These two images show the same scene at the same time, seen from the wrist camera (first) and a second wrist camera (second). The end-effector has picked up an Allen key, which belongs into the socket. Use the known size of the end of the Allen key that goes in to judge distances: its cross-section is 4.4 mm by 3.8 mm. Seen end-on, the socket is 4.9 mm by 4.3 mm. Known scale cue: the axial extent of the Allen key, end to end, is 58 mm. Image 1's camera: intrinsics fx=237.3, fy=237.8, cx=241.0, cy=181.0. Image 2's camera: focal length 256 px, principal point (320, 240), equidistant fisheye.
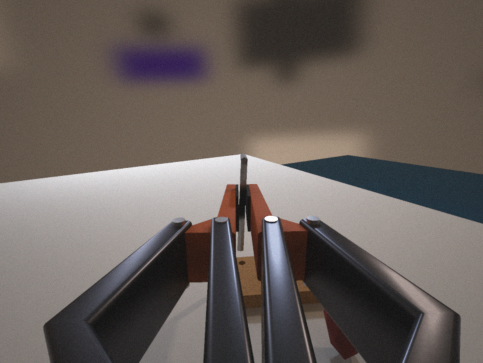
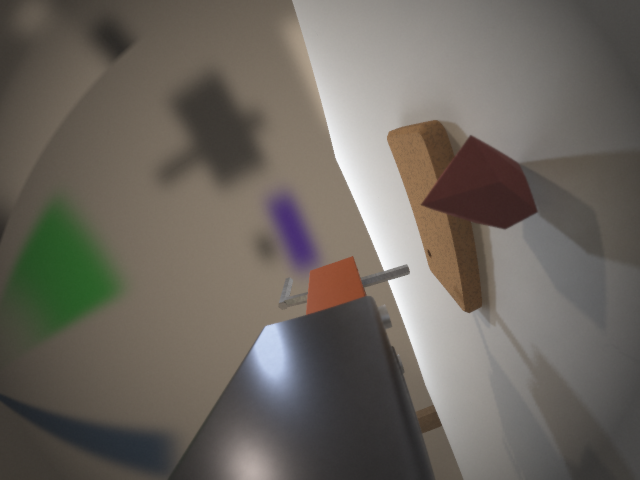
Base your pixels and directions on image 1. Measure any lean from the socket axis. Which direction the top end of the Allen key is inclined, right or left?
It is inclined to the right.

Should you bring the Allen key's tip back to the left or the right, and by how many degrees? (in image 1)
The right, 6.3°

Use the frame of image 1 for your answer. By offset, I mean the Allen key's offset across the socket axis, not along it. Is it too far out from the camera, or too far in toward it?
Too far in toward the camera, 4 mm.

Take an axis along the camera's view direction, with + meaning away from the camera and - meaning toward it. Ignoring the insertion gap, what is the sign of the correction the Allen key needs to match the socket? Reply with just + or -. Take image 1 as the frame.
+

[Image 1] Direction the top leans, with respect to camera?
Away from the camera.

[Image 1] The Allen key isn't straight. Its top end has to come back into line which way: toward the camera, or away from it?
toward

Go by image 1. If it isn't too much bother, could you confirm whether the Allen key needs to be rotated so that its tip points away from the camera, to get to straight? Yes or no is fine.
Yes
